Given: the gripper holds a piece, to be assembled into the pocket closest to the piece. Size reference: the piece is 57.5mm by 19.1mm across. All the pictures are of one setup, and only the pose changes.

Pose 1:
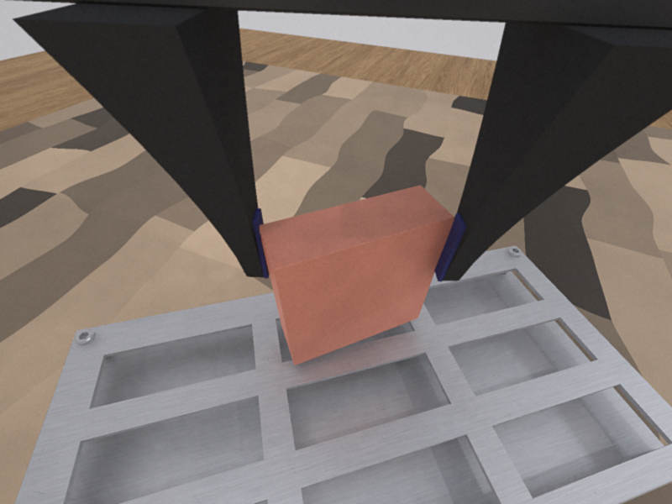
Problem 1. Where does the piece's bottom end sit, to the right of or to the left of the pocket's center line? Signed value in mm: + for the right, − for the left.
2.5
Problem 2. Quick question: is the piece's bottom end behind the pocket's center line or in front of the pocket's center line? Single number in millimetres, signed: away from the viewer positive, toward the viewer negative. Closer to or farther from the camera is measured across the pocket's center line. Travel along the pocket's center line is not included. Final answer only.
-0.8
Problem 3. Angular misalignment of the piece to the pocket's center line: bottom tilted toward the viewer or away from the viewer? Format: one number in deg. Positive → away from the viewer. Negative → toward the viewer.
0
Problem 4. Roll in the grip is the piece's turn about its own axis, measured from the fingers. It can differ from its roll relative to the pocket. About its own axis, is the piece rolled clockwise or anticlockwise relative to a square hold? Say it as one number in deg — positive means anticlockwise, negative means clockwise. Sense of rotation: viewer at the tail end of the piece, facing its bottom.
22
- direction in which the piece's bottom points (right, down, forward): [0.00, 0.70, 0.72]

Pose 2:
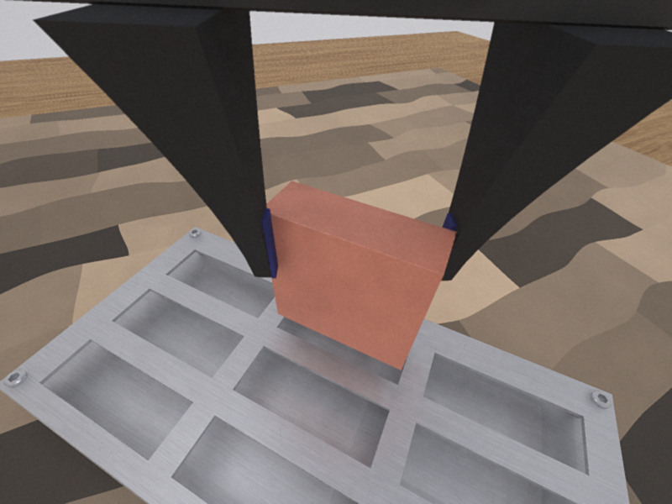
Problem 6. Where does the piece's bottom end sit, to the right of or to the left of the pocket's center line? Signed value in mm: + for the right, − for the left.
0.0
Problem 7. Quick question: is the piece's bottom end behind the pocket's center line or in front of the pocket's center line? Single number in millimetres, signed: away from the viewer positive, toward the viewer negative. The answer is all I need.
0.0
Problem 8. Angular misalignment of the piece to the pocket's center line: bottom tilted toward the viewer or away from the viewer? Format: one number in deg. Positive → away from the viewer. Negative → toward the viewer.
0
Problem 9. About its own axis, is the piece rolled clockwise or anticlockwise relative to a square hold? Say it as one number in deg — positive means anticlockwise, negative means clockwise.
-26
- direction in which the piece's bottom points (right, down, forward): [-0.04, 0.70, 0.71]
